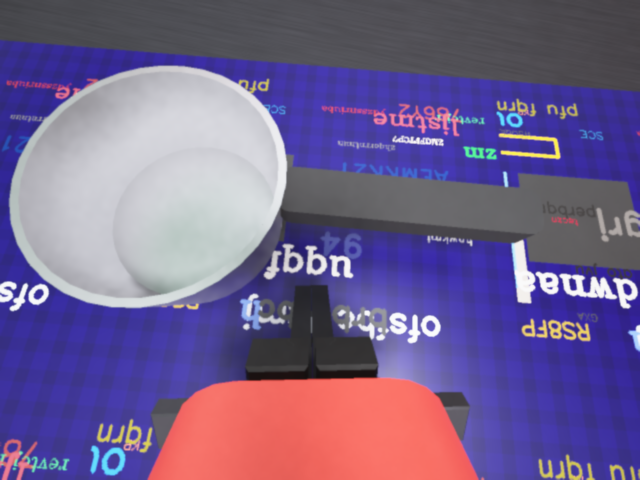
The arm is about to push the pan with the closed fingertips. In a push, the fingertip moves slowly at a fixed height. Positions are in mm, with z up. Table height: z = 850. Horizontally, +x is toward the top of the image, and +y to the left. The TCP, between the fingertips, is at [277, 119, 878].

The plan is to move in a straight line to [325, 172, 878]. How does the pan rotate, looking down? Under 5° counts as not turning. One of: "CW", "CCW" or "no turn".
no turn
